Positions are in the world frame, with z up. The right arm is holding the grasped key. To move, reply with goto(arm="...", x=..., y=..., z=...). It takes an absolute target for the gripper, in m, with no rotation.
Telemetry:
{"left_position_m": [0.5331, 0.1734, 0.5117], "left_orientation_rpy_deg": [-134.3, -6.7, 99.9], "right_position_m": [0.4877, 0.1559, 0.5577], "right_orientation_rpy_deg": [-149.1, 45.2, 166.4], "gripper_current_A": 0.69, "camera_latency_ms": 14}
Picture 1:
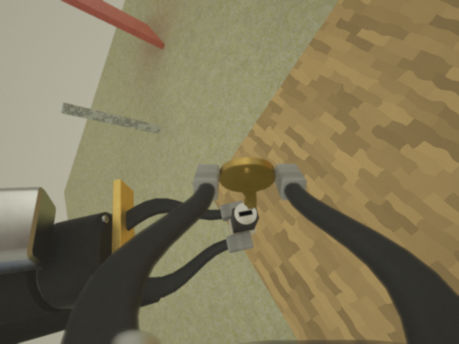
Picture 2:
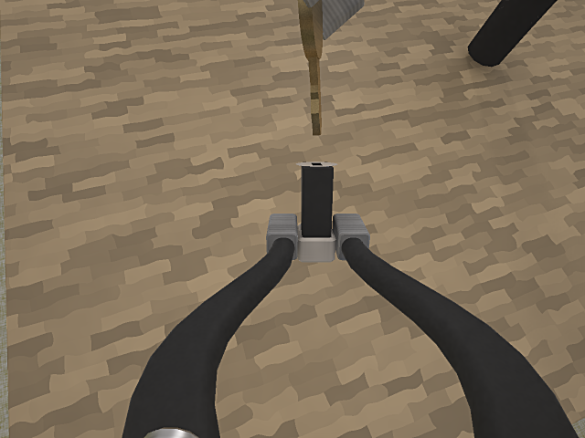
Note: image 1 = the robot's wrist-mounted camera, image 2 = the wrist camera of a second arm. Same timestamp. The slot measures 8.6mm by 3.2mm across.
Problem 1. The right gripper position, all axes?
[0.4877, 0.1559, 0.5577]

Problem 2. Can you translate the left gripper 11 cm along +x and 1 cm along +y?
goto(arm="left", x=0.6431, y=0.1834, z=0.5117)
